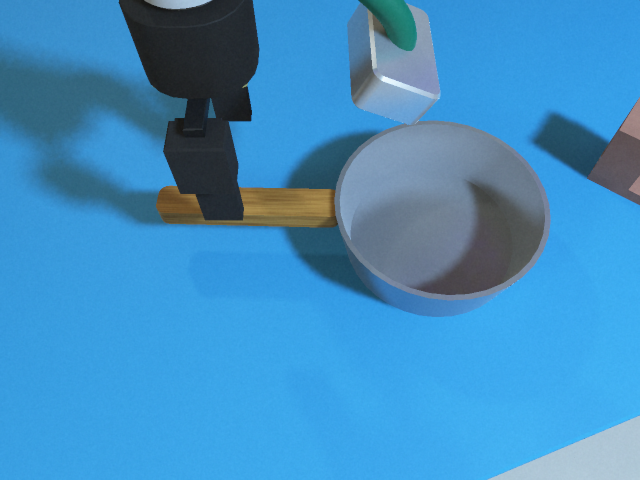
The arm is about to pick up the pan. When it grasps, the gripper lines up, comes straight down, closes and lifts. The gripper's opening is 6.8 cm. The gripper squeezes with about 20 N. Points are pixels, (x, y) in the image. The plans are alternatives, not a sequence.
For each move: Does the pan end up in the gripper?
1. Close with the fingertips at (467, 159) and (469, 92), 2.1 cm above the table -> No
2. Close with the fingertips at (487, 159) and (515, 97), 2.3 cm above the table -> No
